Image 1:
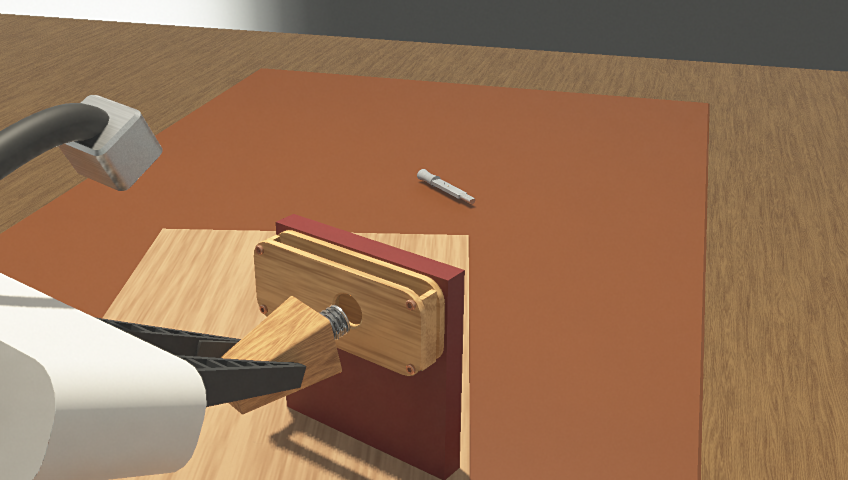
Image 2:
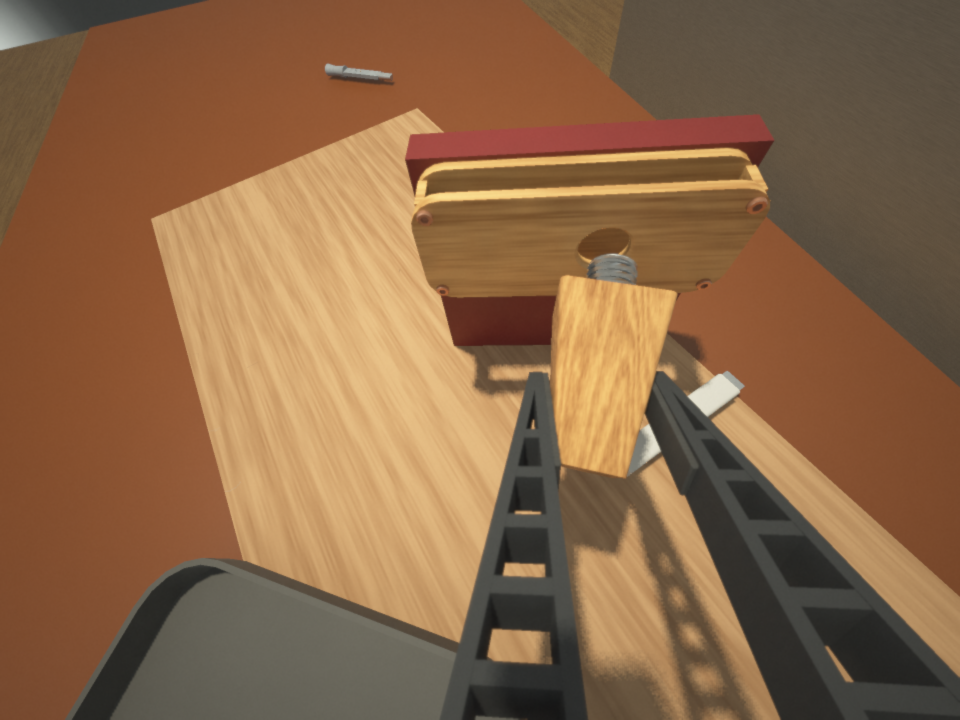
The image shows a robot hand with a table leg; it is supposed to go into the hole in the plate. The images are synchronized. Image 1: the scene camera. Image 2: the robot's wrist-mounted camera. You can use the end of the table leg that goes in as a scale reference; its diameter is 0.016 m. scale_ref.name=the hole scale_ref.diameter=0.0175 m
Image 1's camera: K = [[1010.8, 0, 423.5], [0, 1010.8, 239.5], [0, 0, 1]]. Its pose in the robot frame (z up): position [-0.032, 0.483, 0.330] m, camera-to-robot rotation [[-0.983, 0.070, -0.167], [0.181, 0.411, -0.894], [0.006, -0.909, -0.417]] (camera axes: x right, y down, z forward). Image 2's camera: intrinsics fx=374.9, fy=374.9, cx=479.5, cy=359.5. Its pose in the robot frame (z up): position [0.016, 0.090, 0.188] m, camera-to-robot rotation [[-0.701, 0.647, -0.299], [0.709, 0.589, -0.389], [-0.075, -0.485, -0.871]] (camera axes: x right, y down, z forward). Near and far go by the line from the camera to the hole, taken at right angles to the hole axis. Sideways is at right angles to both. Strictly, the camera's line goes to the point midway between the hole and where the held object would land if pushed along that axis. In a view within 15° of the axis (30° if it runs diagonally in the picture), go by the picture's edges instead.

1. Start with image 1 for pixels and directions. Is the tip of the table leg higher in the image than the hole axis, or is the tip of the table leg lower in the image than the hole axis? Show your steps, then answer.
Tip at [340, 318], hole at [347, 310]
Gap along the axis ≈ 7.0 mm
Pushed straight in, it lands at [350, 312]
Its miss has a component of 3.0 px toward the bottom of the picture
Scale that way ≈ 2.04 px/mm
Offset = 3.0 / 2.04 = 1.5 mm
Answer: Lower

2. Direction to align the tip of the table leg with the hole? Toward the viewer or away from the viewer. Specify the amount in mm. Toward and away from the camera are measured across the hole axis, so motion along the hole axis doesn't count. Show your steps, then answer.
Image 1: tip at [340, 318], hole at [347, 310]
Image 2: tip at [612, 266], hole at [604, 250]
Let g be the gap along the axis, d the offset away from image 1's camera, and s the offset downward in image 1
s ≈ 1.5 mm
In image 1 it looks 4.4 mm out along the axis: 0.75 g + 0.66 d = 4.4
In image 2 it looks 1.8 mm across the axis (right is positive): -0.93 d + 0.36 s = 1.8
Solving: g = 7.1 mm, d = -1.4 mm
Answer: 1.4 mm away

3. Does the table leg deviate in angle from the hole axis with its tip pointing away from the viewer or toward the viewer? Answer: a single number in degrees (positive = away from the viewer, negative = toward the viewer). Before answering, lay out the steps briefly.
If it were straight, the table leg would be seen about 49° from end-on
It's seen about 66° from end-on
Its back end leans 66 - 49 = 17° away from the viewer, so its tip points toward the viewer
Answer: -17

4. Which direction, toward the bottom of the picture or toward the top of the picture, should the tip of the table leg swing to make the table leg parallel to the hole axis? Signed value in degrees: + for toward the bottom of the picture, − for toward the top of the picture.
2
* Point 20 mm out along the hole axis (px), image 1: [319, 327]
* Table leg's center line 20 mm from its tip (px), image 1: [307, 339]
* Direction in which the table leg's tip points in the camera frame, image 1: [0.74, -0.45, 0.50]
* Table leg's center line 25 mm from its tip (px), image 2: [602, 336]
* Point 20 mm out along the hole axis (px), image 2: [612, 297]
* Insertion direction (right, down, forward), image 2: [0.03, -0.87, 0.48]
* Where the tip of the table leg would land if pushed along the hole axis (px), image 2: [609, 250]

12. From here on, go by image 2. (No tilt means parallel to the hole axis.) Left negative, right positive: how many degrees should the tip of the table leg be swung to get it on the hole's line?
-15°

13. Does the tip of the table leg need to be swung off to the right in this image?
No.
